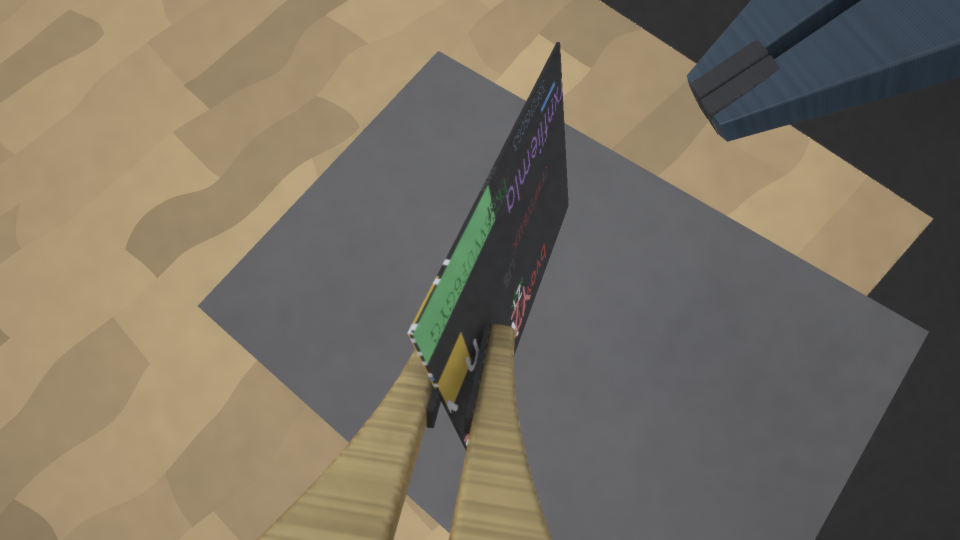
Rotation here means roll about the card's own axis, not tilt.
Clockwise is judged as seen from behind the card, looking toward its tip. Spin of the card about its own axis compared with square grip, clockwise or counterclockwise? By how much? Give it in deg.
11° counterclockwise
